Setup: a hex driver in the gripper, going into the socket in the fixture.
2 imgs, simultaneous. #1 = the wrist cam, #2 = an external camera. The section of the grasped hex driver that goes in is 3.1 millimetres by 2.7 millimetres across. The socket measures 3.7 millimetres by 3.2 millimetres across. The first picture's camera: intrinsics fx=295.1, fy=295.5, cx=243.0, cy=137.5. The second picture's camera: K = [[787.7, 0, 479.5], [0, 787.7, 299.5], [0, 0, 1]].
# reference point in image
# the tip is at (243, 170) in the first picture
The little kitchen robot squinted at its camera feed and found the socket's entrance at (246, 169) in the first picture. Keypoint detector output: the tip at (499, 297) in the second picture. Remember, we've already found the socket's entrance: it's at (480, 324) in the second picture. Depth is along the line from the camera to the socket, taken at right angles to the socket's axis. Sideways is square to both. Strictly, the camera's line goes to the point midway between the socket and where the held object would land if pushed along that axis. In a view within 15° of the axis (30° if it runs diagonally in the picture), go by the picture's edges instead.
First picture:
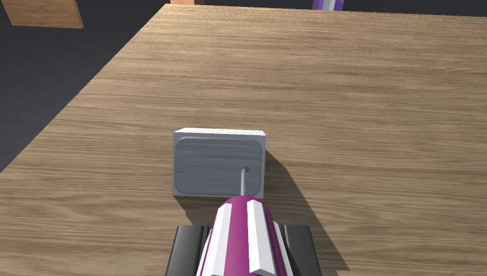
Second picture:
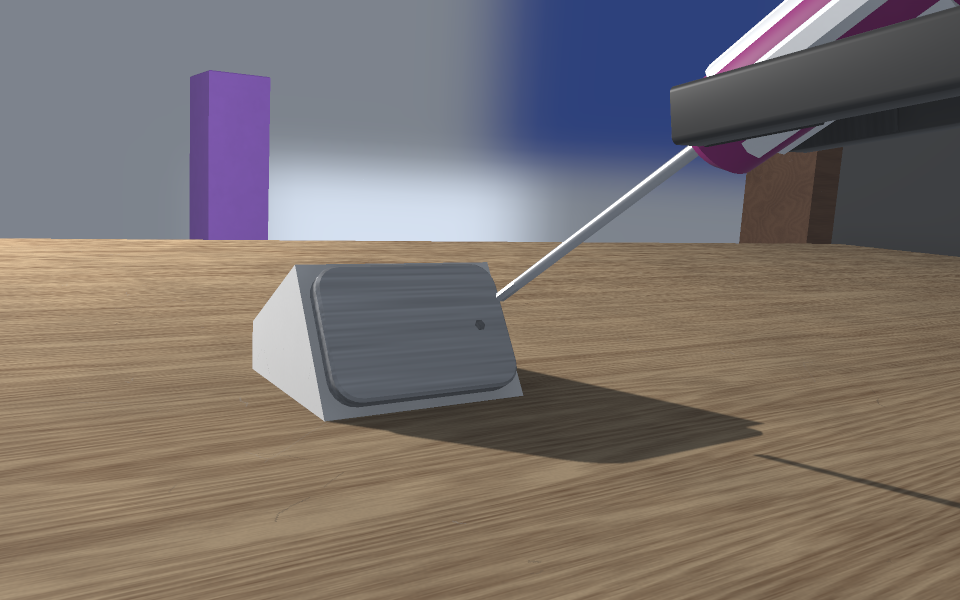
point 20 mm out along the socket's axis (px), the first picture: (246, 175)
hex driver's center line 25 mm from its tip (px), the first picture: (243, 180)
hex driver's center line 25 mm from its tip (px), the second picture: (549, 260)
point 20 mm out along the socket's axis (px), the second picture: (515, 299)
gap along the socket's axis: 16 mm
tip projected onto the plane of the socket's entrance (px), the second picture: (472, 318)
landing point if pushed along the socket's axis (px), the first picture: (243, 165)
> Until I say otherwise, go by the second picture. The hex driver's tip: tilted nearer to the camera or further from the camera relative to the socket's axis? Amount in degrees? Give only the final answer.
0°
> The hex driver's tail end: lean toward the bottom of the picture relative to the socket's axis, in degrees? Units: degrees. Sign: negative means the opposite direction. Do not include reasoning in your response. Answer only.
0
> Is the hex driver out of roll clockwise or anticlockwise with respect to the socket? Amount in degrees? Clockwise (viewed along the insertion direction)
Can't tell exactly from this view: somewhere between 2° clockwise and 27° anticlockwise. I'd look again from closer, or from another side.
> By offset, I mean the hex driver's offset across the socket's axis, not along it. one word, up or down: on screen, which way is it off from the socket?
up
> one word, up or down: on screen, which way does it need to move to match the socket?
down
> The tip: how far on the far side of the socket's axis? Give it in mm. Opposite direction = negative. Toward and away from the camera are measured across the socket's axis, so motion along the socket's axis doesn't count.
-1
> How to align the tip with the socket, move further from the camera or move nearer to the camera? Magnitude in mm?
1 mm further
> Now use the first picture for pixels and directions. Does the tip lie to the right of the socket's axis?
no
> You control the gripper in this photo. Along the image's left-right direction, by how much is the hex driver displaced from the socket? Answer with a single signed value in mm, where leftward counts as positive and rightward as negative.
+2 mm
